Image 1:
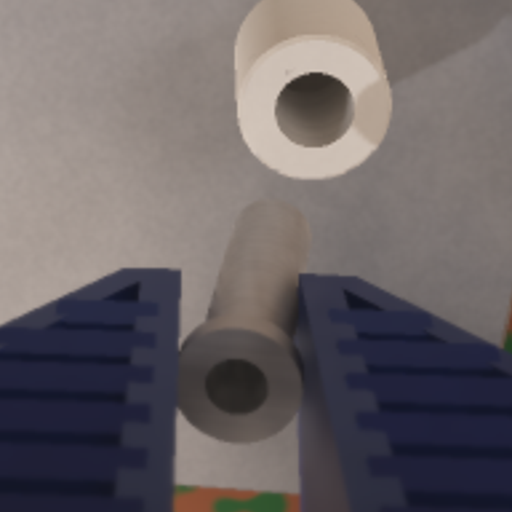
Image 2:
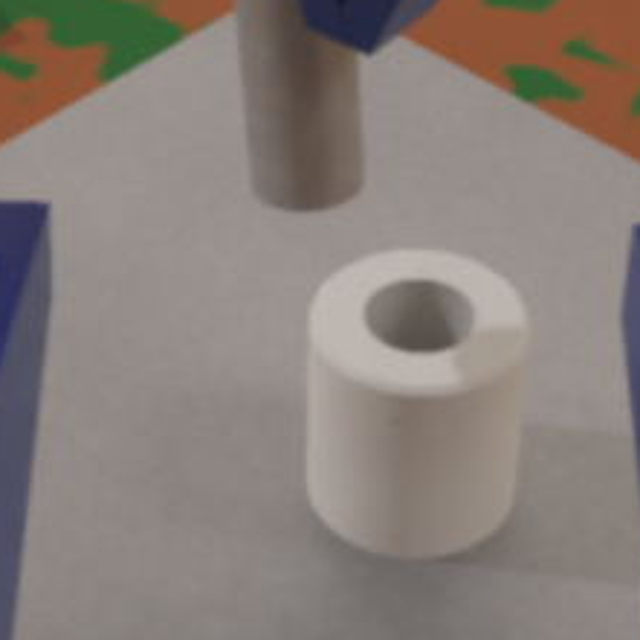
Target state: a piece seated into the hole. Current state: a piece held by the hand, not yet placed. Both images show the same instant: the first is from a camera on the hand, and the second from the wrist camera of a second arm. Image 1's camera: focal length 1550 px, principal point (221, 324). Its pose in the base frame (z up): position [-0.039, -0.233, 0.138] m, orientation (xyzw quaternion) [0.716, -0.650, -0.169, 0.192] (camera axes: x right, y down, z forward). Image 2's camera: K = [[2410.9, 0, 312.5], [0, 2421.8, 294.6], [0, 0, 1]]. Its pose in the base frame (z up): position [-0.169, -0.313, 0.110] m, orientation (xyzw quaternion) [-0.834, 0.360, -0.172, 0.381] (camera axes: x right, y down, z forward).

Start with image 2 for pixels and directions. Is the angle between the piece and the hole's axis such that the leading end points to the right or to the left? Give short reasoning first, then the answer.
Leading end at (307, 181)
10 mm back along its center line: (295, 17)
If it were straight, that would be at (310, 28)
The difference has a component of 15.5 px to the left
At about 19.16 px/mm, that's 15.5 / 19.16 = 0.8 mm
Its tail end leans asin(0.8 / 10) = 5° that way, so its leading end points to the right
=> Right

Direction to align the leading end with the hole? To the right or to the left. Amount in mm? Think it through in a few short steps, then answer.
Leading end at (307, 181), hole at (419, 315)
Gap along the axis ≈ 11.6 mm
Pushed straight in, it lands at (305, 340)
Its miss has a component of 113.2 px to the left
Scale that way ≈ 17.19 px/mm
Offset = 113.2 / 17.19 = 6.6 mm
=> Right, 6.6 mm

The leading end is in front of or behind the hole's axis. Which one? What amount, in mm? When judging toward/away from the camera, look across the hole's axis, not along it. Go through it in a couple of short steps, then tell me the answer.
Image 2: leading end at (307, 181), hole at (419, 315)
Image 1: leading end at (271, 236), hole at (314, 110)
Let g be the gap along the axis, d the offset away from image 2's camera, and s the offset to the right in image 2
s ≈ -6.6 mm
In image 2 it looks 7.0 mm out along the axis: 0.75 g + 0.66 d + 0.02 s = 7.0
In image 1 it looks 9.0 mm out along the axis: 0.38 g - 0.84 d - 0.39 s = 9.0
Solving: g = 11.6 mm, d = -2.4 mm
=> In front, 2.4 mm

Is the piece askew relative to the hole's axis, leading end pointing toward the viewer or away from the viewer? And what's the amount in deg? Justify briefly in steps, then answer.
Leading end at (307, 181)
10 mm back along its center line: (295, 17)
If it were straight, that would be at (310, 28)
The difference has a component of 12.0 px away from the viewer
At about 10.91 px/mm, that's 12.0 / 10.91 = 1.1 mm
Its tail end leans asin(1.1 / 10) = 6° that way, so its leading end points toward the viewer
=> Toward, 6 degrees

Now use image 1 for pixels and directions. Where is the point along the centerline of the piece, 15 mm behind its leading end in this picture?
(251, 323)

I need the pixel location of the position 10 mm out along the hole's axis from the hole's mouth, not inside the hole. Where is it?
(322, 159)

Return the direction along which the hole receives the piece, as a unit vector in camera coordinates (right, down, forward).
[-0.01, -0.49, 0.87]

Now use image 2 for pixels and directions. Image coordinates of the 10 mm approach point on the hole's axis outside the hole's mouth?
(427, 180)

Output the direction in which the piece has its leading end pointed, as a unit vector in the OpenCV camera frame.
[0.06, 0.83, 0.56]

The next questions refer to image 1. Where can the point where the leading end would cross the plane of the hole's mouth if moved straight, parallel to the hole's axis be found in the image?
(266, 175)

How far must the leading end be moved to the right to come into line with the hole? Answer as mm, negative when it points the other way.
4.7

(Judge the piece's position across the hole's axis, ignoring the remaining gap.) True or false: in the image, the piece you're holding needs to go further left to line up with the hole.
False
